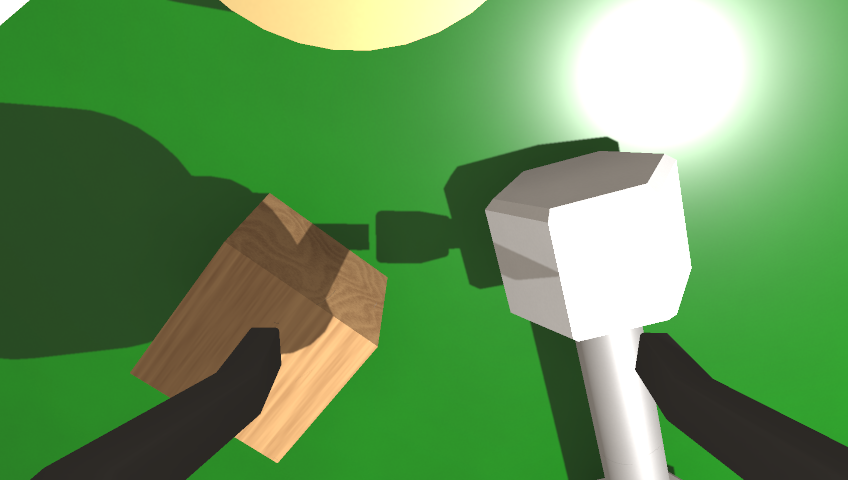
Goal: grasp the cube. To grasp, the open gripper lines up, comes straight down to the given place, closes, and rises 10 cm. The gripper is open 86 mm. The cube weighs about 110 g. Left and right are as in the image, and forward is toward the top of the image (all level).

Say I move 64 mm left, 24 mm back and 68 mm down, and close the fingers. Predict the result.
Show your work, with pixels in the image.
Open fingertips: (148, 313) and (388, 316)
Their height above the table: 26 mm
Way in: clear.
The fingers overlap it by 30 mm from their tips.
Width at the pads: 76 mm
Once gripped, the pads press on it about 15° from head-on.
Weight: about 110 g
Center of mass: (273, 319), 1 mm horizontally from the middle of where it's gripped
The pads can hold that.
Answer: It's held firmly, and lifts cleanly.

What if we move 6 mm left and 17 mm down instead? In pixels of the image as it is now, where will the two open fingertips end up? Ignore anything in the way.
(273, 316) and (595, 320)

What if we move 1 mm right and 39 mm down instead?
(313, 284) and (599, 288)

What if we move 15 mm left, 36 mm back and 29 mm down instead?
(262, 404) and (544, 408)

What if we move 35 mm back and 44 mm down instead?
(318, 375) and (580, 378)

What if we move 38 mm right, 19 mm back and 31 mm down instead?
(435, 353) and (723, 357)

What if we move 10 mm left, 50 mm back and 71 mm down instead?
(304, 372) and (532, 375)

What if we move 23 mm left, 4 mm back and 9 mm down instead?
(198, 341) and (533, 346)
